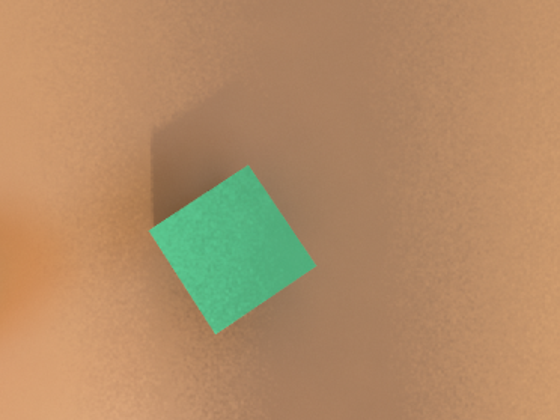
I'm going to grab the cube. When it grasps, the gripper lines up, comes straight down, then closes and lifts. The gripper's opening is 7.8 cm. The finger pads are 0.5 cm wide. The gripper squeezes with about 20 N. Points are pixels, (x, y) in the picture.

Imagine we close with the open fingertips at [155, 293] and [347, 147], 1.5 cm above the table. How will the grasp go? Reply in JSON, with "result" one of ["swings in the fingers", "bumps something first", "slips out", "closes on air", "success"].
{"result": "success"}
